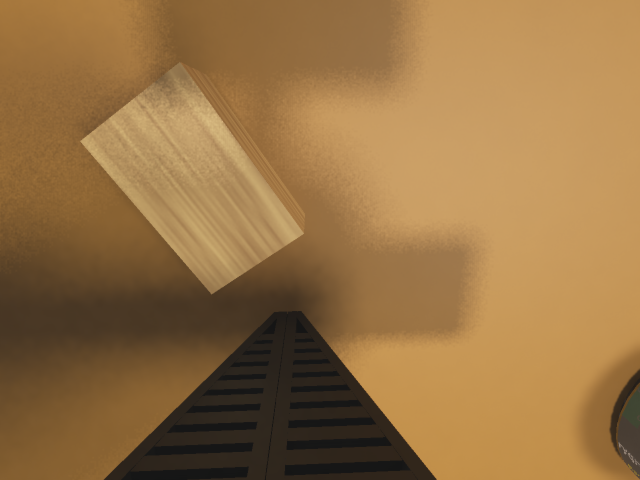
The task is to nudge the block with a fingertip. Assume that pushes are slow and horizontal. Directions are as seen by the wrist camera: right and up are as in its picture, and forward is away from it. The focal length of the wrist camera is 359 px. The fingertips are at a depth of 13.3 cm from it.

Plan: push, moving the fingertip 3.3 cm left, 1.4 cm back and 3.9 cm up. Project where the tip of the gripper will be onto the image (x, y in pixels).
(185, 221)

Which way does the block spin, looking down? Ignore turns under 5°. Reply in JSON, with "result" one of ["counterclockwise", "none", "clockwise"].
{"result": "clockwise"}
